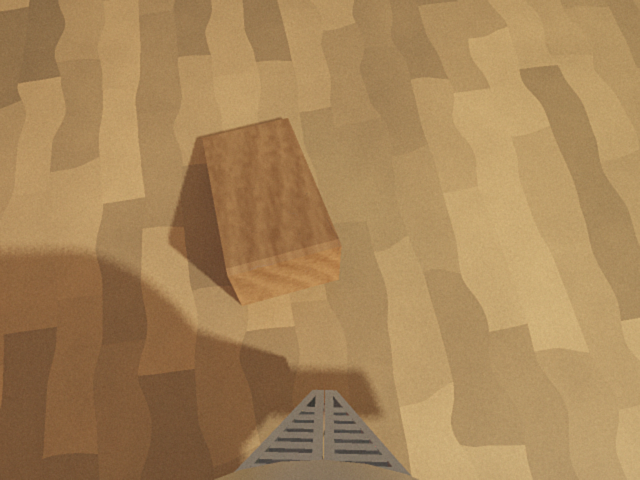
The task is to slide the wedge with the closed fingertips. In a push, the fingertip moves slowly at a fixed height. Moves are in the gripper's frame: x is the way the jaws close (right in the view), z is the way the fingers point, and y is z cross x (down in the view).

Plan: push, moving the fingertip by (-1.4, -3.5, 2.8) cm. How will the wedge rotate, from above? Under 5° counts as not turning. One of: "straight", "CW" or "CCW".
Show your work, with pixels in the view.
The push goes from (324, 400) to (276, 227).
In the view, it goes mostly up.
The center of mass is at (270, 215). Projected to the push's height, it's at (269, 207).
The push's line passes through the center of mass.
Pushing up, through the center of mass, slides it with almost no turn.
Answer: straight
